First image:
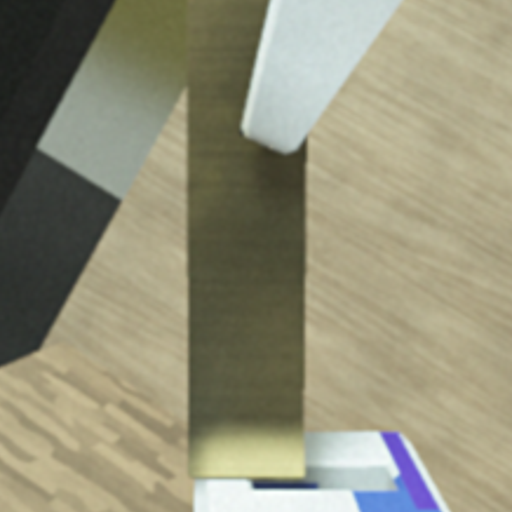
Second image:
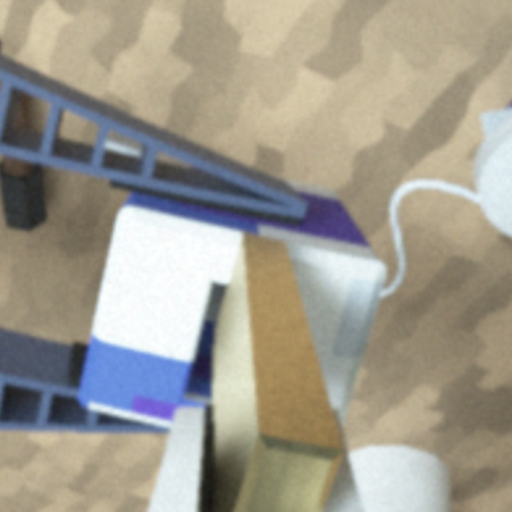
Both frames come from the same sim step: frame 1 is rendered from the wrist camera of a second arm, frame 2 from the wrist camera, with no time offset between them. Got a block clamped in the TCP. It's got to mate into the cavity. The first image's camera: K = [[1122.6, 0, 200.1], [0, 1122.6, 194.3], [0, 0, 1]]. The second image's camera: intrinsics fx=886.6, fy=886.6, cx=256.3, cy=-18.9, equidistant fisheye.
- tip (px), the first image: (245, 473)
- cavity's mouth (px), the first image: (322, 474)
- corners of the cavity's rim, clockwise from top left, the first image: (249, 461), (386, 461), (399, 488), (252, 488)
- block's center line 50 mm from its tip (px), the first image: (246, 131)
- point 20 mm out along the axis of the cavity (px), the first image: (323, 340)
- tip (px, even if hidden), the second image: (249, 285)
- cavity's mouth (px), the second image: (231, 350)
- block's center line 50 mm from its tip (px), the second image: (262, 425)
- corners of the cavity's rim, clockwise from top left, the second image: (212, 282), (281, 297), (250, 414), (183, 400)
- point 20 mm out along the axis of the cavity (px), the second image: (232, 401)
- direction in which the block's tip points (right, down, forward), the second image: [-0.03, 0.05, 1.00]
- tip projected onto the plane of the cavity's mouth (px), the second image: (249, 285)
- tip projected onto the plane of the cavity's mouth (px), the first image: (245, 474)
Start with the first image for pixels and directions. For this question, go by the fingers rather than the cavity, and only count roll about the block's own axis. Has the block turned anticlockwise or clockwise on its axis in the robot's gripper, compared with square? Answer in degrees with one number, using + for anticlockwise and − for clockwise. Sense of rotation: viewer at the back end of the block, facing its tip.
-15
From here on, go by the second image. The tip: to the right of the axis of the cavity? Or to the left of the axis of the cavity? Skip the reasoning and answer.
right
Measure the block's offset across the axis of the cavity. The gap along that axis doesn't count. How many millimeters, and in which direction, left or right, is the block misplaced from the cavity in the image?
3.3 mm, right
